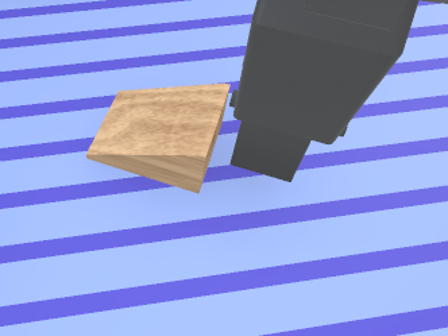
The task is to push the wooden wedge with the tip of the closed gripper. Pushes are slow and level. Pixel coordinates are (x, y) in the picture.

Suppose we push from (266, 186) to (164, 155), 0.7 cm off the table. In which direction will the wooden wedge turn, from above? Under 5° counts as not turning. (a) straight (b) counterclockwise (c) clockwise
c
